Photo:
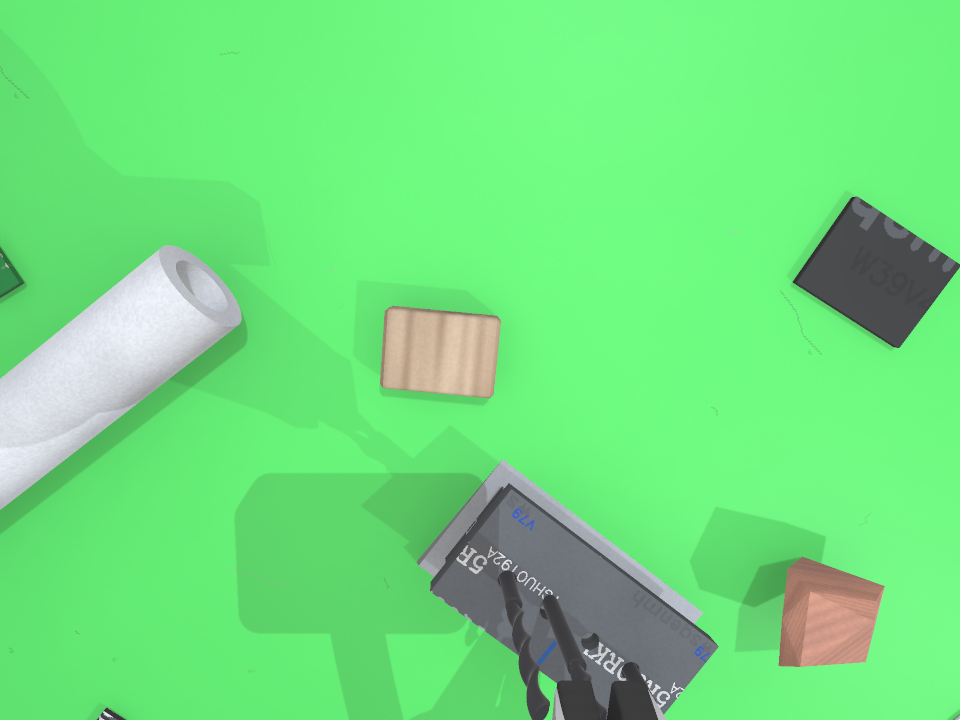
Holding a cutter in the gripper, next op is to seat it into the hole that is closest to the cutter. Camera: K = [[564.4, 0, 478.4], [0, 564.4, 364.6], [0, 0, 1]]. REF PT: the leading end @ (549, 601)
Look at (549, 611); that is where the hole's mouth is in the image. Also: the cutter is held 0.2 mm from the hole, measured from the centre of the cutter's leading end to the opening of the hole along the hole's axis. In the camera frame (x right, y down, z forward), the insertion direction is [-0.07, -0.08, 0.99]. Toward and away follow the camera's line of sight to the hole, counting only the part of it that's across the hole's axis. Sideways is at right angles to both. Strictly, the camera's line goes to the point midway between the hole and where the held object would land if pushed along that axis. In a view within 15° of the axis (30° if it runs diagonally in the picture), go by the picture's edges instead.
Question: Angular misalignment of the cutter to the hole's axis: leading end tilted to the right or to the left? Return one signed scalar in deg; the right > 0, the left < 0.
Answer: -1
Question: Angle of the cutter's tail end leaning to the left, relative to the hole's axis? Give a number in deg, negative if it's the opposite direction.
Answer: -1
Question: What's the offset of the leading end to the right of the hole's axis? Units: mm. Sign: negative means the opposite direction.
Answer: 1
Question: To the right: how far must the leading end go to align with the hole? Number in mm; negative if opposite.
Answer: -1
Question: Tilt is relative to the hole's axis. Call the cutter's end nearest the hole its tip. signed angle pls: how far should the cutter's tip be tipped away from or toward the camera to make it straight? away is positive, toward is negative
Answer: -2°
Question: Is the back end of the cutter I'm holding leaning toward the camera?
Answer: Yes.
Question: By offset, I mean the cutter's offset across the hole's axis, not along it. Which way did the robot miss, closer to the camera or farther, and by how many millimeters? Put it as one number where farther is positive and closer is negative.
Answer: -2 mm
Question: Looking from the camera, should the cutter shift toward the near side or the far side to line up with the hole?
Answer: Far side
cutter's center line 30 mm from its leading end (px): (579, 674)
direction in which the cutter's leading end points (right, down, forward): [-0.07, -0.04, 1.00]
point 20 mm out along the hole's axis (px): (567, 660)
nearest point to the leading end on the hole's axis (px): (549, 611)
